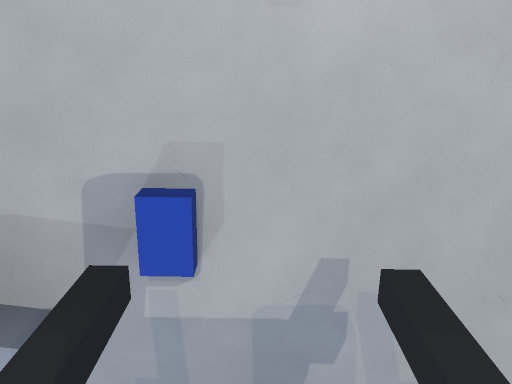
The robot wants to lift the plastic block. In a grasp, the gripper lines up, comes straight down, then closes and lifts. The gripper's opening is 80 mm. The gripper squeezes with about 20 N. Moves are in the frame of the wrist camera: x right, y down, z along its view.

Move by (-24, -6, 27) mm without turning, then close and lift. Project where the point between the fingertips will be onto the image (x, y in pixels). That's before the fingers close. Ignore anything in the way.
(192, 252)

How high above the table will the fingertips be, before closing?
27 mm

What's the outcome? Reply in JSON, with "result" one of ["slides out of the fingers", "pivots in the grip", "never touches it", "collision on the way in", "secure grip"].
{"result": "never touches it"}
